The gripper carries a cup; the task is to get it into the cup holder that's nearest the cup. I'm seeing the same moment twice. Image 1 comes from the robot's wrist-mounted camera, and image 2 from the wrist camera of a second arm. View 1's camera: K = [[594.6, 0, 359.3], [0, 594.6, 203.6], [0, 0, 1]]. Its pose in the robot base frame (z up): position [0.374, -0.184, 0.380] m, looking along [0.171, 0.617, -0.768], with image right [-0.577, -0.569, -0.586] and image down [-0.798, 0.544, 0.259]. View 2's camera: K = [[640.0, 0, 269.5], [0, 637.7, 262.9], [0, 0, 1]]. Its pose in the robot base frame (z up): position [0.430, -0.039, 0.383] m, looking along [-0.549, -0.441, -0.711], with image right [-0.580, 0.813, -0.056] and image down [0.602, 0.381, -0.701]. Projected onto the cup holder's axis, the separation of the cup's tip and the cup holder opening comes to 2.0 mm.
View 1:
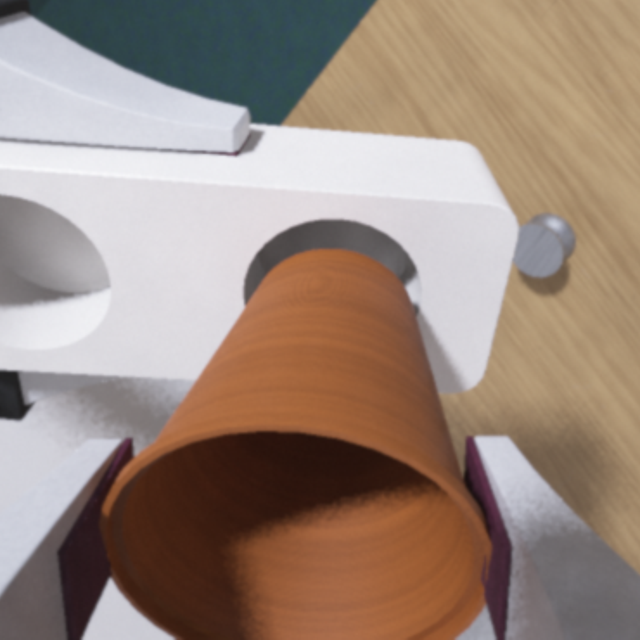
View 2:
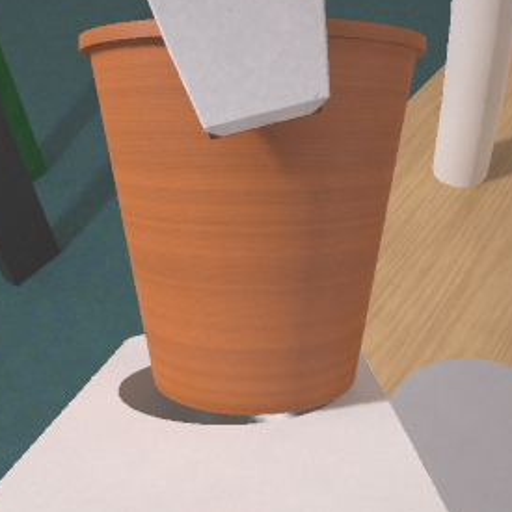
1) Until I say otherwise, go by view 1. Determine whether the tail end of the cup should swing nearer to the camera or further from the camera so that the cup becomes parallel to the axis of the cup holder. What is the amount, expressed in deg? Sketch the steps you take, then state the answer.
Leading end at (333, 318)
50 mm back along its center line: (301, 524)
If it were straight, that would be at (329, 526)
The difference has a component of 0.5 px nearer to the camera
At about 4.38 px/mm, that's 0.5 / 4.38 = 0.1 mm
Its tail end leans asin(0.1 / 50) = 0° that way
Answer: 0 deg
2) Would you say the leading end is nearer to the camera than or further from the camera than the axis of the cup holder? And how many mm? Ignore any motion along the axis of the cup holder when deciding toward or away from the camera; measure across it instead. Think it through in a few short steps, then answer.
View 1: leading end at (333, 318), cup holder at (332, 297)
View 2: leading end at (254, 371), cup holder at (231, 383)
Let g be the gap along the axis, d the offset away from view 1's camera, and s the offset to the right in view 1
s ≈ 0.3 mm
In view 1 it looks 4.6 mm out along the axis: 0.58 g + 0.81 d = 4.6
In view 2 it looks 2.0 mm out along the axis: 0.95 g + 0.31 s = 2.0
Solving: g = 2.0 mm, d = 4.2 mm
Answer: further, 4.2 mm
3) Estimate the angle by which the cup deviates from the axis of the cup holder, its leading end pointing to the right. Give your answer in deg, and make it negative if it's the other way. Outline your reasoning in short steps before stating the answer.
Leading end at (333, 318)
50 mm back along its center line: (301, 524)
If it were straight, that would be at (329, 526)
The difference has a component of 27.6 px to the left
At about 6.74 px/mm, that's 27.6 / 6.74 = 4.1 mm
Its tail end leans asin(4.1 / 50) = 5° that way, so its leading end points to the right
Answer: 5
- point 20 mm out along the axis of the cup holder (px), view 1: (331, 358)
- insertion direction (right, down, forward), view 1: [-0.02, -0.45, 0.89]
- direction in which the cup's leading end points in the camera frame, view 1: [0.06, -0.44, 0.89]
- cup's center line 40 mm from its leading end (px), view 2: (254, 147)
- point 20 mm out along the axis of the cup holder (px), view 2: (230, 273)
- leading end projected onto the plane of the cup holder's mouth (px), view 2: (254, 382)
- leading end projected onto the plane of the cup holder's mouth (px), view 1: (333, 312)
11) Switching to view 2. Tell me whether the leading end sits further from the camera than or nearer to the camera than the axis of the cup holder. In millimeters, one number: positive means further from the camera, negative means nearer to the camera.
0.4
